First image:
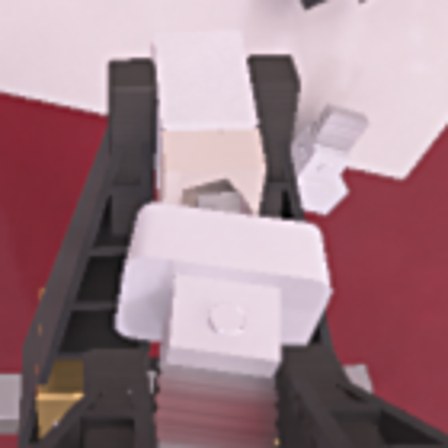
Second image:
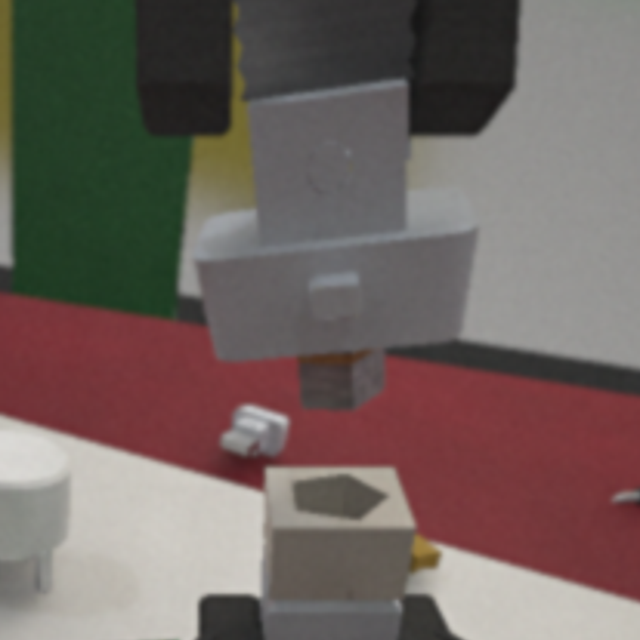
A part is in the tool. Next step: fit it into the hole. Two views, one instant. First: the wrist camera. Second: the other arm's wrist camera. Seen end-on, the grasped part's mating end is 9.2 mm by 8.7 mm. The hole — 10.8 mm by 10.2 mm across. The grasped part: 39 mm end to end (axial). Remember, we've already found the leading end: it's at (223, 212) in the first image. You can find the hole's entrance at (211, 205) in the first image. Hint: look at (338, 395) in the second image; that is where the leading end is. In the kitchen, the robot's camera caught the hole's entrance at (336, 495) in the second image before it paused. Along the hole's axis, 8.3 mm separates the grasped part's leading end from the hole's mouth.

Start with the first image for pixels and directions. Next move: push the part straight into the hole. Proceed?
Not yet. Swing the part's rear end 8 deg right, pivoting on its leading end. Roll it 6 deg counterclockwise, as seen from its rear end. Move the part 1.5 mm left and 6.8 mm away from the camera. Then push it straight in.
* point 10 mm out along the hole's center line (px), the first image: (217, 255)
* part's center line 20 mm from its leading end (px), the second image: (330, 187)
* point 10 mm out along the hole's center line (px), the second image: (345, 405)
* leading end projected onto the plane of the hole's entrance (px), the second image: (331, 467)
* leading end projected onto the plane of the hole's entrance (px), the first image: (217, 170)
